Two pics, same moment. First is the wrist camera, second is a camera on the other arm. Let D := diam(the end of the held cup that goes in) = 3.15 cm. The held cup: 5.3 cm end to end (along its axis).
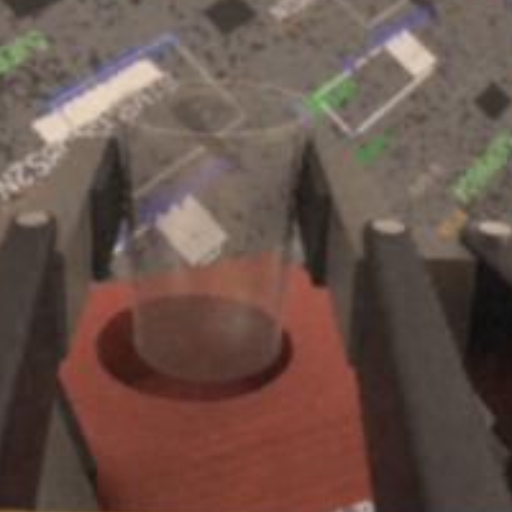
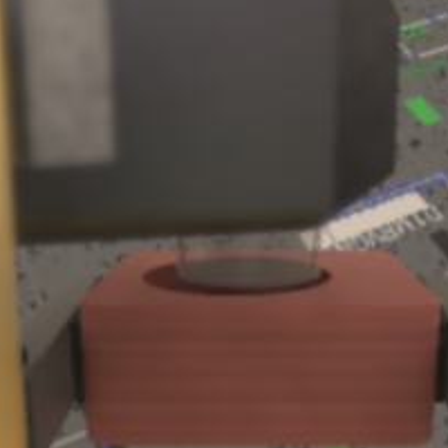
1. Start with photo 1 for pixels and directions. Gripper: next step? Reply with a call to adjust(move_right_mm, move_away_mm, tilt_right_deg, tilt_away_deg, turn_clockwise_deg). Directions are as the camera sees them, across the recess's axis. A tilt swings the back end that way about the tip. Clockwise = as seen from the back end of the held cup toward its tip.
adjust(-2.9, -0.1, 0, 0, 0)
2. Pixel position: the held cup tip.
(207, 339)
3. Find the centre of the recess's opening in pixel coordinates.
(194, 342)
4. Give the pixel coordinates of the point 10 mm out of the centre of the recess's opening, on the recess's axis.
(194, 300)
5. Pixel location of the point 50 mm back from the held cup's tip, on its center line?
(211, 117)
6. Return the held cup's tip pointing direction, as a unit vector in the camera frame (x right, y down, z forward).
[-0.01, 0.96, 0.29]
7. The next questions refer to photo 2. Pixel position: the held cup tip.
(248, 272)
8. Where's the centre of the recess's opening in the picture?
(237, 274)
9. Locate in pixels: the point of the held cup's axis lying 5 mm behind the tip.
(248, 250)
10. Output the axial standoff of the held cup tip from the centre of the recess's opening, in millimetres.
0.7 mm
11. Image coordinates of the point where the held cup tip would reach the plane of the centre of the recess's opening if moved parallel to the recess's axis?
(248, 275)
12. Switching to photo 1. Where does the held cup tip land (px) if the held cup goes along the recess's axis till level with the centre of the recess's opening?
(207, 342)
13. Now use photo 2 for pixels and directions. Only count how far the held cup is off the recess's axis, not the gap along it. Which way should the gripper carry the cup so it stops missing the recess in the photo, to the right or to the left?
It should carry it to the left.
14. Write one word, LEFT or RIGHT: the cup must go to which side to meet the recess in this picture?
LEFT
